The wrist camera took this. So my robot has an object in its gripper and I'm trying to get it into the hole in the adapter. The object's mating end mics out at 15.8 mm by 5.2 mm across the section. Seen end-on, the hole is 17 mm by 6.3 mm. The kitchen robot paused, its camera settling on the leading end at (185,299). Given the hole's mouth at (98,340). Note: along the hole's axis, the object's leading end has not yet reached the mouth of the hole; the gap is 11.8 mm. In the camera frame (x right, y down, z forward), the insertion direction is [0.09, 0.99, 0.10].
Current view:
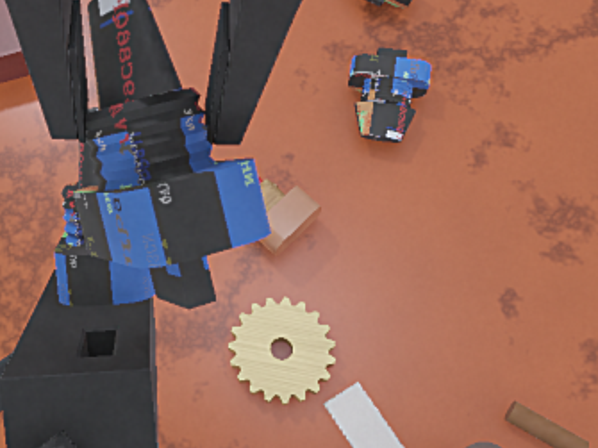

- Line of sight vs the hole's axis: 72 degrees
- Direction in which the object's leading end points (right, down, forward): [0.23, 0.97, 0.03]
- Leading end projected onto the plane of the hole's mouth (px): (190,365)
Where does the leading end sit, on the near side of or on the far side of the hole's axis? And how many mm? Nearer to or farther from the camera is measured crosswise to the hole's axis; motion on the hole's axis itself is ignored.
Near side, 17.7 mm
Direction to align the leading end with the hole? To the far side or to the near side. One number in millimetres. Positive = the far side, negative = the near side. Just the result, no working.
17.7
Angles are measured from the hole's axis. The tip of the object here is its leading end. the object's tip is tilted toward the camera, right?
yes
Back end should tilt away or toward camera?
toward
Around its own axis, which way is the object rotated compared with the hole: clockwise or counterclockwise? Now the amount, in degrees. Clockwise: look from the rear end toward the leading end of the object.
Counterclockwise, 20 degrees
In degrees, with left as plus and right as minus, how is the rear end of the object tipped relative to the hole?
+8°
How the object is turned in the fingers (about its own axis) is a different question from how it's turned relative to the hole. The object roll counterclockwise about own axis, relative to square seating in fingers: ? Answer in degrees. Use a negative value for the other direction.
20
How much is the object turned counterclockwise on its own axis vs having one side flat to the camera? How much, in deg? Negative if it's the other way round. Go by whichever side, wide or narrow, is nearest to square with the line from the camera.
19
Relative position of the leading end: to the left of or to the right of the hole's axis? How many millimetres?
Right, 16.6 mm
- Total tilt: 9 degrees
